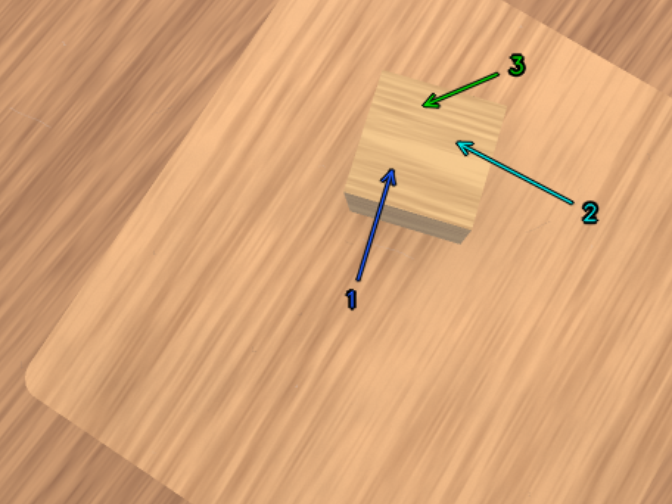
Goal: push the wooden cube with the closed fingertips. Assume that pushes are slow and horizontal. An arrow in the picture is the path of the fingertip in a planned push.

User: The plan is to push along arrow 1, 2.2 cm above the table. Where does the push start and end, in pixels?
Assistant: From (358, 279) to (391, 171)

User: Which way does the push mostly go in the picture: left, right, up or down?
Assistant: up

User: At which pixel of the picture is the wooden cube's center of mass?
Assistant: (423, 162)

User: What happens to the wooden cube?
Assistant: It slides, and turns clockwise by about 30° (seen from above).
